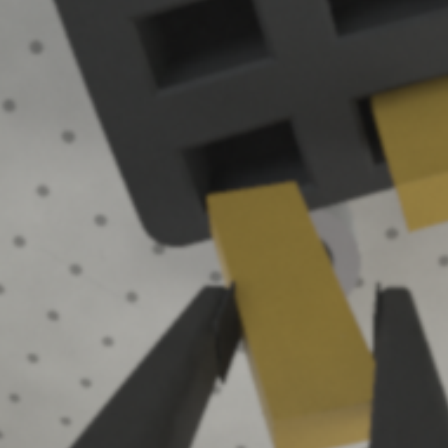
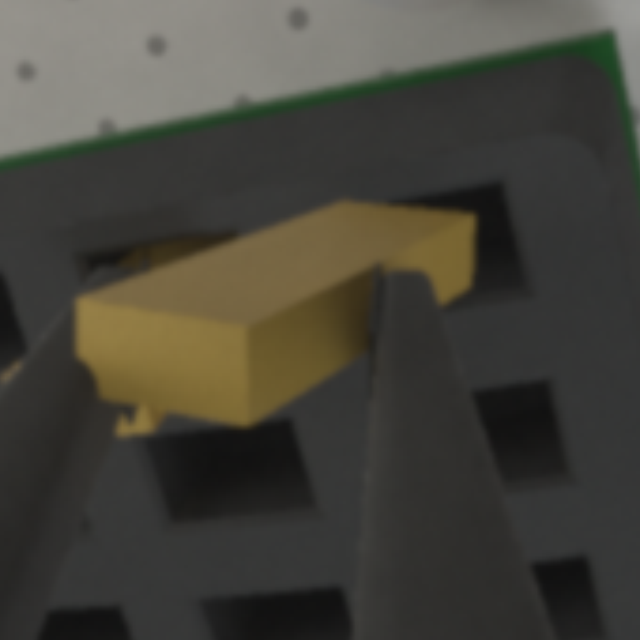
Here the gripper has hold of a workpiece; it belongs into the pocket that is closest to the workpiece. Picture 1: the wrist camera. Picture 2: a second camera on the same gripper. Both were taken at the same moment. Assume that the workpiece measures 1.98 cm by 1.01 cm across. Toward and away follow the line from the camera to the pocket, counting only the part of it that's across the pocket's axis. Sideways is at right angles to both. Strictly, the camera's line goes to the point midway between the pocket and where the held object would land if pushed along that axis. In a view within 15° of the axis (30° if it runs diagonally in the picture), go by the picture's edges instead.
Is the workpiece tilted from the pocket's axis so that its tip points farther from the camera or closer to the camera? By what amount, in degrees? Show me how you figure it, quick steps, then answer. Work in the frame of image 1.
Tip at (252, 207)
50 mm back along its center line: (306, 358)
If it were straight, that would be at (246, 334)
The difference has a component of 25.1 px farther from the camera
At about 4.62 px/mm, that's 25.1 / 4.62 = 5.4 mm
Its rear end leans asin(5.4 / 50) = 6° that way, so its tip points closer to the camera
So: closer, 6°
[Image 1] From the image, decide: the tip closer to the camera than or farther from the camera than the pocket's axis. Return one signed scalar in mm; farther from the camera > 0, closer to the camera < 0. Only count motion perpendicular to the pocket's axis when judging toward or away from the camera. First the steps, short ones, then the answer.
Image 1: tip at (252, 207), pocket at (245, 170)
Image 2: tip at (406, 243), pocket at (427, 252)
Let g be the gap along the axis, d the offset away from image 1's camera, and s the offset to the right in image 1
s ≈ 2.2 mm
In image 1 it looks 8.2 mm out along the axis: 0.4 g + 0.91 d - 0.01 s = 8.2
In image 2 it looks -0.1 mm out along the axis: 0.37 g - 0.9 d + 0.24 s = -0.1
Solving: g = 9.8 mm, d = 4.7 mm
So: 4.7
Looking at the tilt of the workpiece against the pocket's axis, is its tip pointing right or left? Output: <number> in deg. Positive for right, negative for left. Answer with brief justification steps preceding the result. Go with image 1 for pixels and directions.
Tip at (252, 207)
50 mm back along its center line: (306, 358)
If it were straight, that would be at (246, 334)
The difference has a component of 62.2 px right
At about 5.66 px/mm, that's 62.2 / 5.66 = 11.0 mm
Its rear end leans asin(11.0 / 50) = 13° that way, so its tip points left
So: -13
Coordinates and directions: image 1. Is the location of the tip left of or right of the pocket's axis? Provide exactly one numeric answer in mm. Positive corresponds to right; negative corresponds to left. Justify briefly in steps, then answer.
Tip at (252, 207), pocket at (245, 170)
Gap along the axis ≈ 9.9 mm
Pushed straight in, it lands at (253, 188)
Its miss has a component of 9.3 px right
Scale that way ≈ 4.29 px/mm
Offset = 9.3 / 4.29 = 2.2 mm
So: 2.2
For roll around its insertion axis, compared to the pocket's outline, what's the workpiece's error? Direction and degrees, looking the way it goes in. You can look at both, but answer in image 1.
Clockwise 14°
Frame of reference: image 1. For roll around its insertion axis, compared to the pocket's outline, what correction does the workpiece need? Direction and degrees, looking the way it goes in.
Counterclockwise 14°
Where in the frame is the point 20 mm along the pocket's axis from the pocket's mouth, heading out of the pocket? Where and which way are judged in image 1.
(242, 208)
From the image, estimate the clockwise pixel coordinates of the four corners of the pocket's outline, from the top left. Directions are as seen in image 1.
(179, 153), (290, 121), (311, 186), (204, 216)
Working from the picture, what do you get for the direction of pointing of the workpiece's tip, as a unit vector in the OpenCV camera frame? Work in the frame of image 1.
[-0.32, -0.52, 0.79]
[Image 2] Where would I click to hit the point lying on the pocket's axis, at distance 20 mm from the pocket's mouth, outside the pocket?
(405, 301)
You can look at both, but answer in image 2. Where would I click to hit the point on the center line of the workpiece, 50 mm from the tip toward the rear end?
(242, 322)
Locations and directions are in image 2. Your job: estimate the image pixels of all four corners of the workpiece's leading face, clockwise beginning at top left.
(343, 201), (474, 214), (471, 285), (341, 269)
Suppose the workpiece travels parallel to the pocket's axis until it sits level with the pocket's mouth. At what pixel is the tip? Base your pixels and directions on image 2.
(417, 221)
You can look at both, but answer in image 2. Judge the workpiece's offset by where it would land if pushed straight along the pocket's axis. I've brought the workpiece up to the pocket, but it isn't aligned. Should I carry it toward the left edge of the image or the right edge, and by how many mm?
The right edge, 3.4 mm
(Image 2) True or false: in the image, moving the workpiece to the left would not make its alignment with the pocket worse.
False
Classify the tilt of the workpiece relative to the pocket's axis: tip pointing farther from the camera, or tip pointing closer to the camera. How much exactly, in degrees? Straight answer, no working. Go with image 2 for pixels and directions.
farther, 3°
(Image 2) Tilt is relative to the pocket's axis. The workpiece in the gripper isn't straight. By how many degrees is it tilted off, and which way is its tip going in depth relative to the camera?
3°, tip away from the camera
